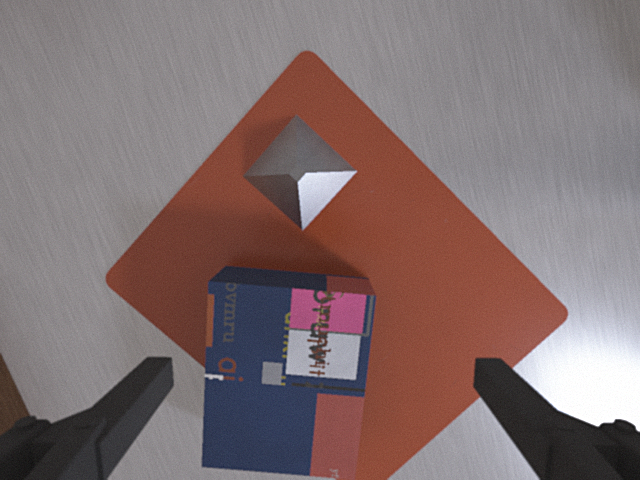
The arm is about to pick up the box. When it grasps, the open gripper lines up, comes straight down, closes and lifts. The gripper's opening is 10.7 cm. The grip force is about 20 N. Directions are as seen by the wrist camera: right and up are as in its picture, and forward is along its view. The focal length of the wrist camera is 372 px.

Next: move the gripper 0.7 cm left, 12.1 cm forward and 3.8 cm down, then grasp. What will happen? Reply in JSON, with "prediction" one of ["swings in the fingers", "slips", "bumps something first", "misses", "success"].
{"prediction": "bumps something first"}

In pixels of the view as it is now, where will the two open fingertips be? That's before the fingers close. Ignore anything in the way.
[233, 364] and [390, 364]

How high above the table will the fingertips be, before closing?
1.6 cm
